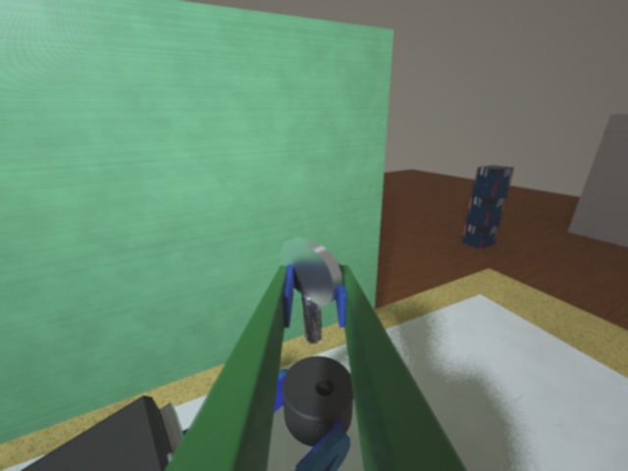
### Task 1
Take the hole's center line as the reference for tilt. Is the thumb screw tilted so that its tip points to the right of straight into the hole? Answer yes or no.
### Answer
yes
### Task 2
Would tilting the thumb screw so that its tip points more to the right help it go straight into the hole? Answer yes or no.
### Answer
no
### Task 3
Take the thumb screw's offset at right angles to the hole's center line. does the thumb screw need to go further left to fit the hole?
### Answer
no
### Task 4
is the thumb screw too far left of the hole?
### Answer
yes
